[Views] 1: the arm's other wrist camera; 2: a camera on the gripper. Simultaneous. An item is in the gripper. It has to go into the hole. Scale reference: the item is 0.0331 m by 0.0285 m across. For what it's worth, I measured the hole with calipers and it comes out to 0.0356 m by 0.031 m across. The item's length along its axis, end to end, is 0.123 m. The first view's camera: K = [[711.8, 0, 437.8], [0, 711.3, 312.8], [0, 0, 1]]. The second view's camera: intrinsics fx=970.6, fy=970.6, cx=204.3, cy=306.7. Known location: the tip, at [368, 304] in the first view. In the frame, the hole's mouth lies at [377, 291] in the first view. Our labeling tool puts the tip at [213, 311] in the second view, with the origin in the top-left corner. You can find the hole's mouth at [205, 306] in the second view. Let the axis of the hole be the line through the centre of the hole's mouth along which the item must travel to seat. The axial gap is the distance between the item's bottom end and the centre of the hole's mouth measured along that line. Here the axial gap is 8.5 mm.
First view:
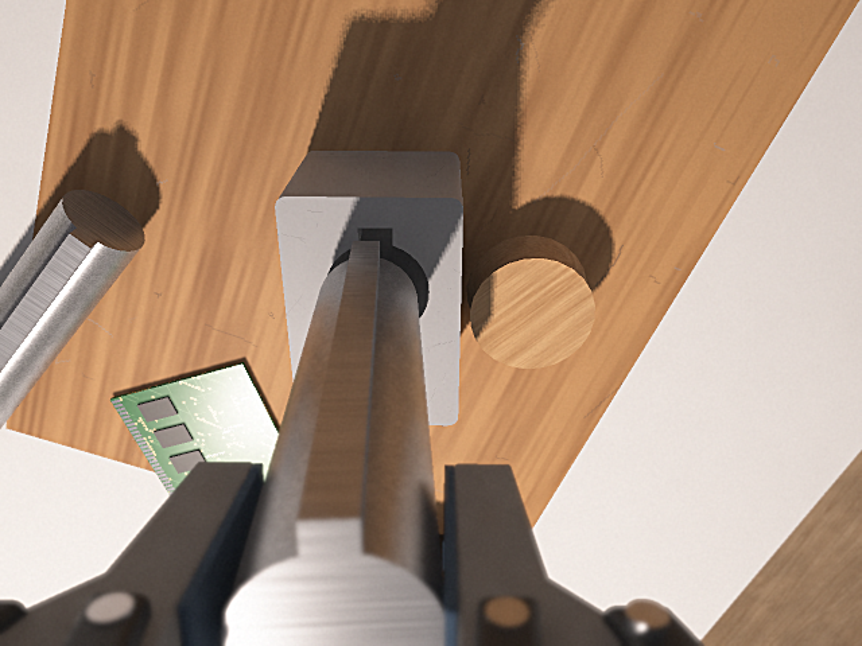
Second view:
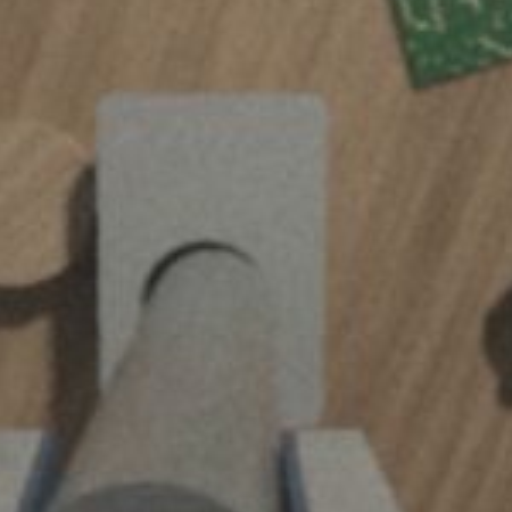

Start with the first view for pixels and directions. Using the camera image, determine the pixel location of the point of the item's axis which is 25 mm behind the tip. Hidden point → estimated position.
[365, 338]
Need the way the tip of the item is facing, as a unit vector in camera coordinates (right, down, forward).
[-0.06, -0.36, 0.93]
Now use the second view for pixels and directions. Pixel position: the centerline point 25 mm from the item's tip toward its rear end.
[207, 343]
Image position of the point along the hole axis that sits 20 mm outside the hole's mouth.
[205, 319]
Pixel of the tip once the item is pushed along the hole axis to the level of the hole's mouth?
[213, 306]
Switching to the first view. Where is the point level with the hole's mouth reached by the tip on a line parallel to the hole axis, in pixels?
[370, 291]
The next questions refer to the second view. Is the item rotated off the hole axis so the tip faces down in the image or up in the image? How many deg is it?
6° up
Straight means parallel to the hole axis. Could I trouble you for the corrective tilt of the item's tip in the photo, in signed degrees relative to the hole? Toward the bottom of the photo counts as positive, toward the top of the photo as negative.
+6°
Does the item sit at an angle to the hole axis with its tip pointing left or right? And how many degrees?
4° right
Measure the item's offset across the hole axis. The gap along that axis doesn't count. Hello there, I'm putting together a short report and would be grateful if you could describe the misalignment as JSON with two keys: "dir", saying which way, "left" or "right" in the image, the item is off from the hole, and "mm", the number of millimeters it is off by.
{"dir": "right", "mm": 1.9}
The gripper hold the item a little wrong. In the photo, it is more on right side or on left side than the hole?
Right side
